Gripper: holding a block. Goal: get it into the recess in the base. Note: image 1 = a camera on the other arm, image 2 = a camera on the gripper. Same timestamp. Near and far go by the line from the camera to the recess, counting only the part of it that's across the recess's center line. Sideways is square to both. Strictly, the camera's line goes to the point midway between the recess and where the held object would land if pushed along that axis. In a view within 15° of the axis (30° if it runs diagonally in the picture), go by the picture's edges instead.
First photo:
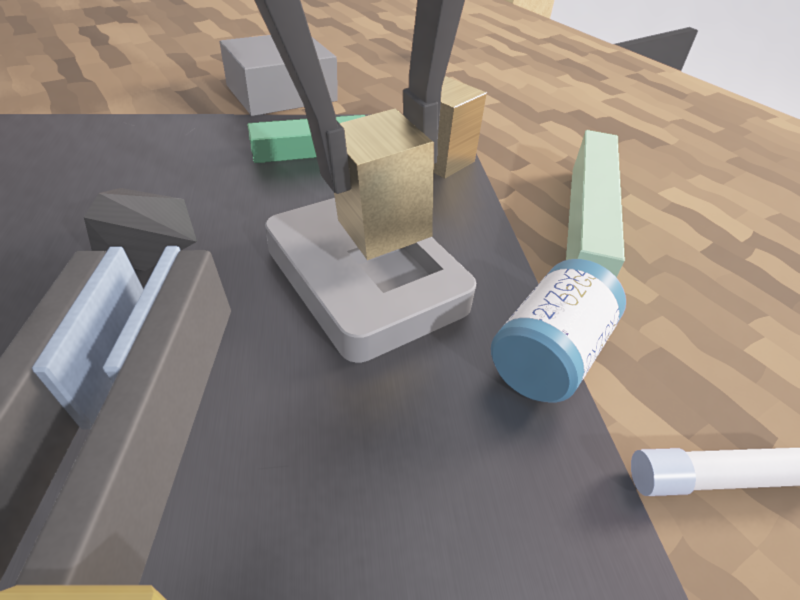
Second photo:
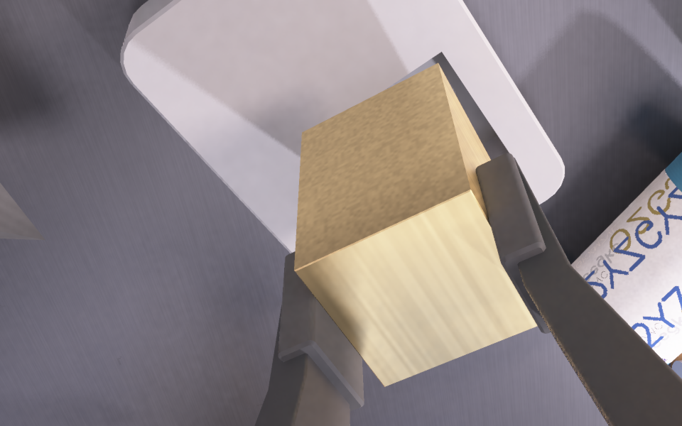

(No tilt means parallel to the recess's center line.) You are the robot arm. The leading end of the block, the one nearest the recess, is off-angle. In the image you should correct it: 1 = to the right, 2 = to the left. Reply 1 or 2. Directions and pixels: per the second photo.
2
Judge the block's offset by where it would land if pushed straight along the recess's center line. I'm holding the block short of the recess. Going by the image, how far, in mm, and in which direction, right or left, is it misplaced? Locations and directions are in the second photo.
3.4 mm, left
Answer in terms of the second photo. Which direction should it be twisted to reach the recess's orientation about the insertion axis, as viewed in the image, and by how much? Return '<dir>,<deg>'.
counterclockwise,5
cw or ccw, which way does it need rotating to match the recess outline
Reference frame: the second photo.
ccw
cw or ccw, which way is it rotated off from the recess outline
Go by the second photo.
cw
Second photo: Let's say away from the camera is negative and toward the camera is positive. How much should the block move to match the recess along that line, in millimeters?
-5.9 mm
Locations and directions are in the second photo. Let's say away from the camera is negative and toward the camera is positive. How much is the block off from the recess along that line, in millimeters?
+5.9 mm
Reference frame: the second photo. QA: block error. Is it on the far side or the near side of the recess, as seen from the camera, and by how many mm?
Near side, 5.9 mm
